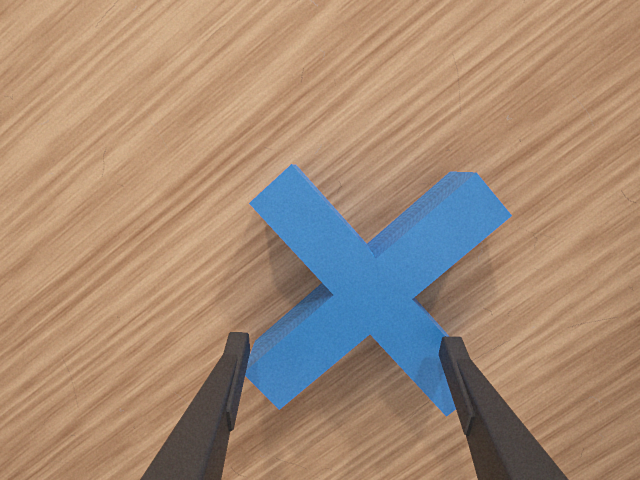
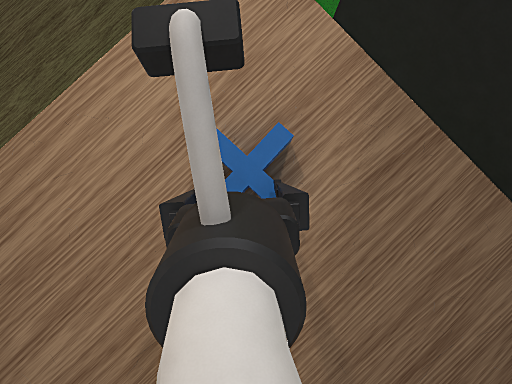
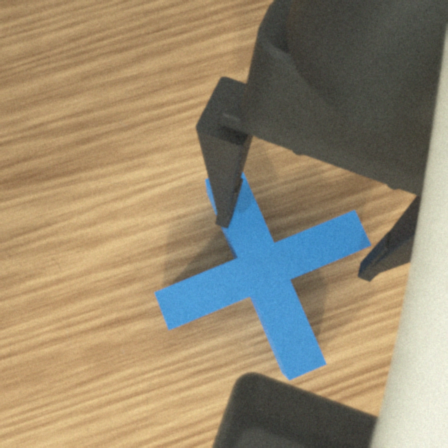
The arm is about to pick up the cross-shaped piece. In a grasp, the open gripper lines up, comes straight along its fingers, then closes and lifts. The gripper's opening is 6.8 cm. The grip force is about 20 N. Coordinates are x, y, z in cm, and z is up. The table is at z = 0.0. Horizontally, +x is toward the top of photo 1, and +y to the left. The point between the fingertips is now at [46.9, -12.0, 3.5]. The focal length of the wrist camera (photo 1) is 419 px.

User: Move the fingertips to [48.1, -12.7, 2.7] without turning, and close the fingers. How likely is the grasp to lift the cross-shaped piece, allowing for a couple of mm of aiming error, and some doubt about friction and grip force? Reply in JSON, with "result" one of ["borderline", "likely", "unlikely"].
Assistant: {"result": "borderline"}
